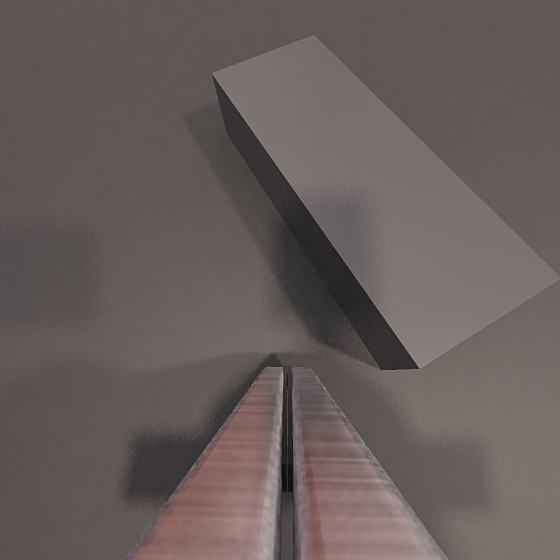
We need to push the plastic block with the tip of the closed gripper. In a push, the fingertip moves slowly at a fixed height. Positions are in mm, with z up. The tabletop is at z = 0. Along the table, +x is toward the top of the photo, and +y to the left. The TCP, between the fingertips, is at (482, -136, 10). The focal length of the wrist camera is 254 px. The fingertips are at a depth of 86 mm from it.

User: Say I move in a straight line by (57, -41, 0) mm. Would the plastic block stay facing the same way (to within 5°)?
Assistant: No
